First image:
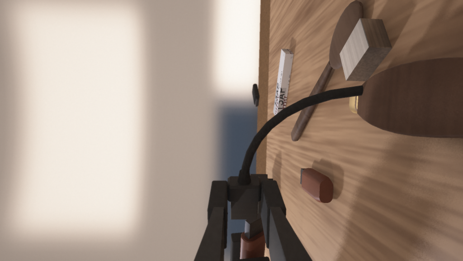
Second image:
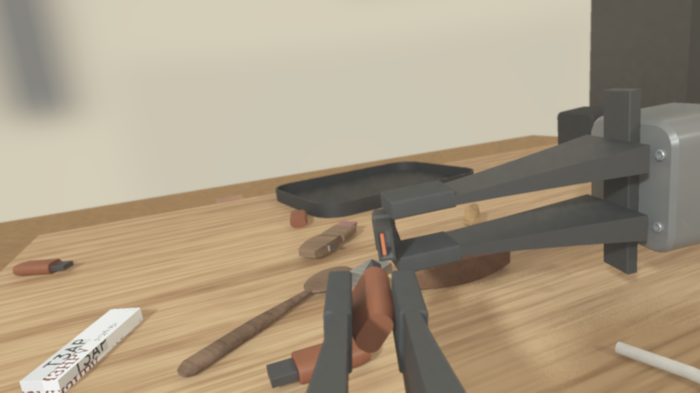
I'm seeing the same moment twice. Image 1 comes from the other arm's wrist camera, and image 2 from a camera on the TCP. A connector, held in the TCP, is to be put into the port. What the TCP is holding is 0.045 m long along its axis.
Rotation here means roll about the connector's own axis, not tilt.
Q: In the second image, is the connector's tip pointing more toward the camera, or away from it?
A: away

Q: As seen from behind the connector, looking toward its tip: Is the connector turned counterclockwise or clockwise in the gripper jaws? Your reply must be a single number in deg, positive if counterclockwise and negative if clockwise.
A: -30.1
